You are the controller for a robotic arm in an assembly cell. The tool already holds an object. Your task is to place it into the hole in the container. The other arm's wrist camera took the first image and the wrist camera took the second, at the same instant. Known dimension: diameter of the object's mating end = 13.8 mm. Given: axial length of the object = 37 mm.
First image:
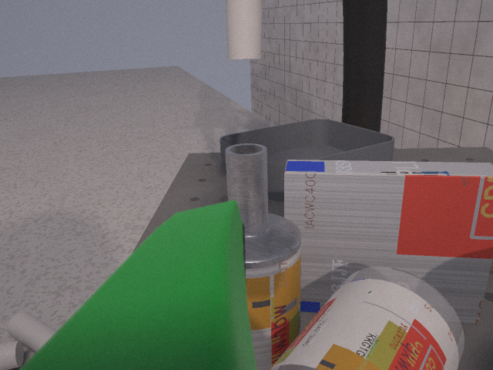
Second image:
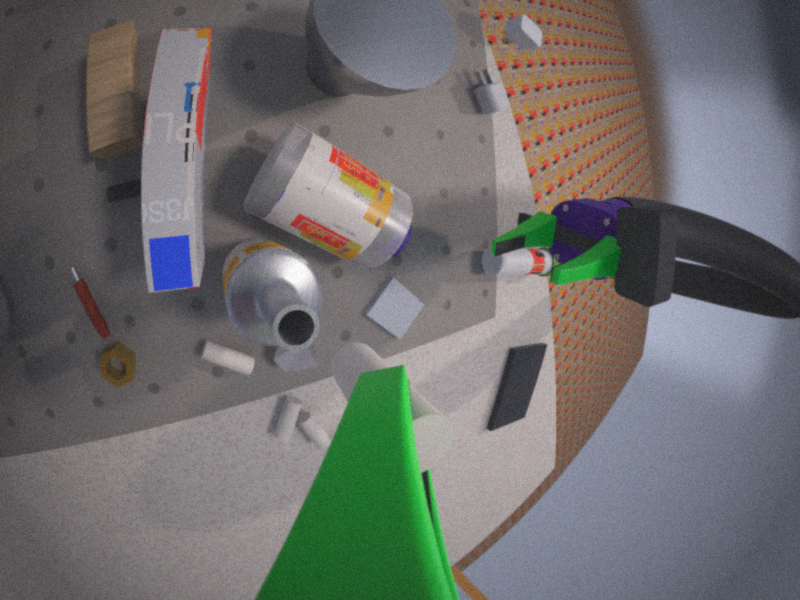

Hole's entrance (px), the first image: x=246, y=149
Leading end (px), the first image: x=244, y=59
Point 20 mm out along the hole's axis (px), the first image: x=244, y=103
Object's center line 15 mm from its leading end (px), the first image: x=244, y=17
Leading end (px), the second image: x=353, y=364
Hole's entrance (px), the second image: x=296, y=328
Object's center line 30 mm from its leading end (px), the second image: x=403, y=427
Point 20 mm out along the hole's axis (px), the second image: x=312, y=348
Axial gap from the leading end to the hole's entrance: 38.4 mm
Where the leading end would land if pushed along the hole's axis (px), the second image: x=311, y=321
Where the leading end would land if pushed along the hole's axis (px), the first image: x=247, y=153

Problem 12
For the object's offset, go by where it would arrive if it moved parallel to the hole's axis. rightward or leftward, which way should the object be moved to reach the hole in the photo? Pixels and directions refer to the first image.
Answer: leftward

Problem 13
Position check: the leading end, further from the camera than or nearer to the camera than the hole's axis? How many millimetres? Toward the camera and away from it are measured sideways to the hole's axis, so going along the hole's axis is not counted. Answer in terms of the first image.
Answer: Nearer, 6.4 mm

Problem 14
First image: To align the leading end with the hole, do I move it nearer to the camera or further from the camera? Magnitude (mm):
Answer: Further, 6.4 mm

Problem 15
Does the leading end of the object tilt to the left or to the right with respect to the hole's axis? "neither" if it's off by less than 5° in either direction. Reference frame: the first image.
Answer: neither

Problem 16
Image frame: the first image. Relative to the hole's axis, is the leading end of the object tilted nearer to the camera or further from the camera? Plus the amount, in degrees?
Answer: Nearer, 5°

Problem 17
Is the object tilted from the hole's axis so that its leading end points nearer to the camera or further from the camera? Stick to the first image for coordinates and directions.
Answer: Nearer

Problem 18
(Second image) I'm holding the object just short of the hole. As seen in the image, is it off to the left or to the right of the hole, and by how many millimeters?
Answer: To the right, 6.3 mm

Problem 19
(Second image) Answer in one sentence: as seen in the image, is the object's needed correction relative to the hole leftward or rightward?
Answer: Its needed correction is leftward.
